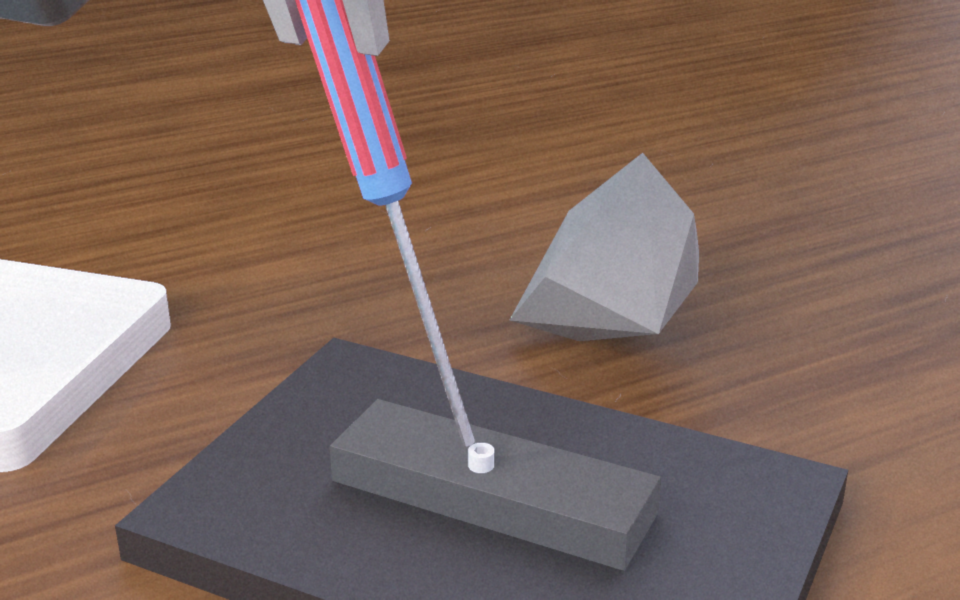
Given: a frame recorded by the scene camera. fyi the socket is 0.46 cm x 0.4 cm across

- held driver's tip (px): (469, 443)
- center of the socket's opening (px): (481, 450)
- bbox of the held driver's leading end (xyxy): [463, 440, 474, 446]
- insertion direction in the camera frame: [0.00, 0.88, 0.48]
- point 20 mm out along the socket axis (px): (480, 394)
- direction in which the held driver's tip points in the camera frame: [0.28, 0.91, 0.32]
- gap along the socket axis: 1.7 mm
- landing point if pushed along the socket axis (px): (469, 448)
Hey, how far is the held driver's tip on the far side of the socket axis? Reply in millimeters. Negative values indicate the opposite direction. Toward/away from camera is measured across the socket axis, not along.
1.1
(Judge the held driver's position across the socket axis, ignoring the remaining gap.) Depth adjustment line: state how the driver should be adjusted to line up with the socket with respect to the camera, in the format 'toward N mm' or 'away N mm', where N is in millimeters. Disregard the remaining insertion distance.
toward 1.1 mm
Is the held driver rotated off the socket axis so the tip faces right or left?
right
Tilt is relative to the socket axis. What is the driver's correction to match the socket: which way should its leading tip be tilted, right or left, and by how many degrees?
Left, 16 degrees
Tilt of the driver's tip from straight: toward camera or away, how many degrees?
Toward, 9°
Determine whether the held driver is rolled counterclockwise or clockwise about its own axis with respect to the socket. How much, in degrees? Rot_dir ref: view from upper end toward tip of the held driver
Can't tell exactly from this view: probably between 23° clockwise and 9° counterclockwise. A closer look or another angle would help.
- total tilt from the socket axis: 18°
